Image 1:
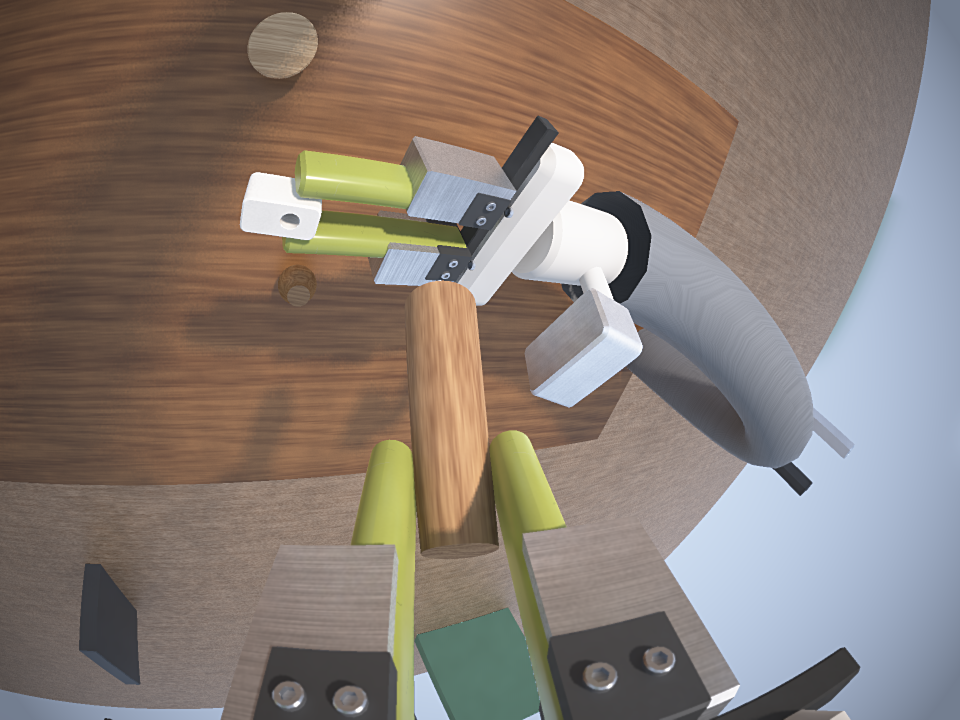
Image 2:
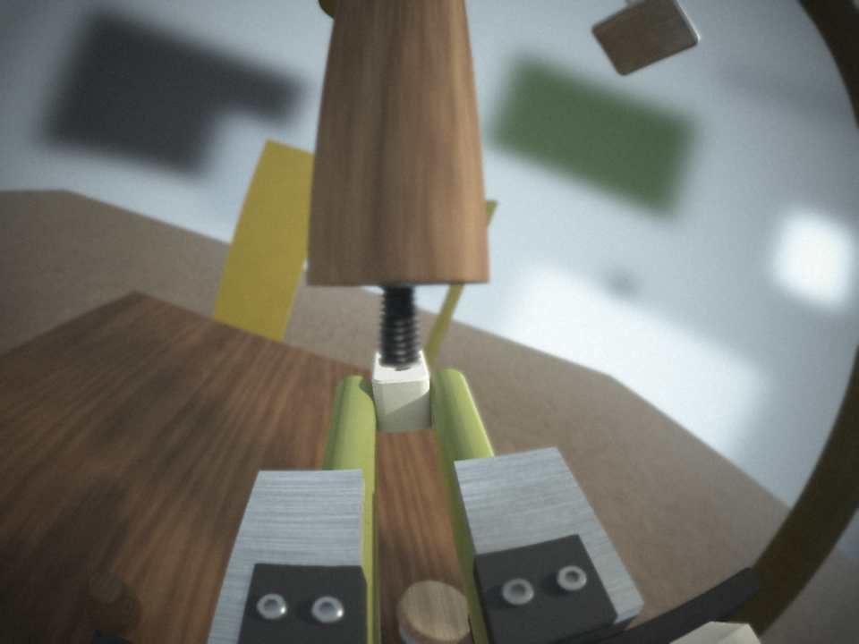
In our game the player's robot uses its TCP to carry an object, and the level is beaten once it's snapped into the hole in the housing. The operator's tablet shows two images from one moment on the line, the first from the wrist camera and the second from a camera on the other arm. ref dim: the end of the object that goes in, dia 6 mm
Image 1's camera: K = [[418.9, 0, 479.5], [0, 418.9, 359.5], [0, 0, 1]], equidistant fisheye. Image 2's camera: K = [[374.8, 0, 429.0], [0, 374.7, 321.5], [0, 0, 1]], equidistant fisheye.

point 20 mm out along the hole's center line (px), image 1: (285, 261)
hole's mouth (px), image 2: (400, 366)
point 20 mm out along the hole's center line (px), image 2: (395, 299)

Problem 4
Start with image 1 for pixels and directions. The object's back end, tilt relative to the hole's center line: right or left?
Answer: left

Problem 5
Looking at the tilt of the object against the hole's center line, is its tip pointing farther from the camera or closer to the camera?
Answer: farther
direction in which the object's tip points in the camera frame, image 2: [0.01, 1.00, 0.07]

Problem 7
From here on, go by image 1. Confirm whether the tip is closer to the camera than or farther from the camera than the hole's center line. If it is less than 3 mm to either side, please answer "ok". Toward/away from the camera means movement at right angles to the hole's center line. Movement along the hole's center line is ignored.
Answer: farther
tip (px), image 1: (438, 285)
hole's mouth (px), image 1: (289, 221)
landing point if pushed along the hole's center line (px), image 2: (410, 484)
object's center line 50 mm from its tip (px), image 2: (400, 40)
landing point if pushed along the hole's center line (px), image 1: (430, 247)
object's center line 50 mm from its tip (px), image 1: (447, 405)
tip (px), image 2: (399, 364)

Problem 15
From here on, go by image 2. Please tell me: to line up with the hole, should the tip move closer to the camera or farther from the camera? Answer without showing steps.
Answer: farther

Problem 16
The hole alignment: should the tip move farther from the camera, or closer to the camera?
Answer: farther
